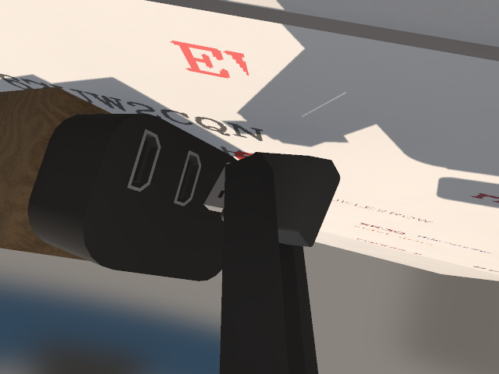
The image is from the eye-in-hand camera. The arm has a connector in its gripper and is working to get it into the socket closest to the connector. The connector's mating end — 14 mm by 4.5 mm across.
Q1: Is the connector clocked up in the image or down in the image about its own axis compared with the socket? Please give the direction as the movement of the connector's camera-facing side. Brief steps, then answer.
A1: Across its leading end, its midline runs from (207, 208) to (230, 167)
Matched to the socket, that would run from (212, 212) to (225, 163)
So it's rolled about 19° up in the image
So: up
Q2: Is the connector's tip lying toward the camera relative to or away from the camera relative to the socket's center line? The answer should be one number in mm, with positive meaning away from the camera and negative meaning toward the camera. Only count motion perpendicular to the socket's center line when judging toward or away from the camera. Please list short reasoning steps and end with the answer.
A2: Leading end at (219, 187), socket at (189, 179)
Gap along the axis ≈ 12.7 mm
Pushed straight in, it lands at (187, 182)
Its miss has a component of 0.8 px toward the camera
Scale that way ≈ 2.51 px/mm
Offset = 0.8 / 2.51 = 0.3 mm
So: -0.3
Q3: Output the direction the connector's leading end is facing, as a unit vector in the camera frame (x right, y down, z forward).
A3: [-0.78, -0.11, 0.62]
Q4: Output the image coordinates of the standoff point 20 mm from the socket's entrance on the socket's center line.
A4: (240, 186)
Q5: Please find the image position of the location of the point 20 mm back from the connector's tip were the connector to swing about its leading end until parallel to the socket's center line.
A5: (279, 196)
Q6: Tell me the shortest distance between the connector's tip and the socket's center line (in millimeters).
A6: 1.1 mm
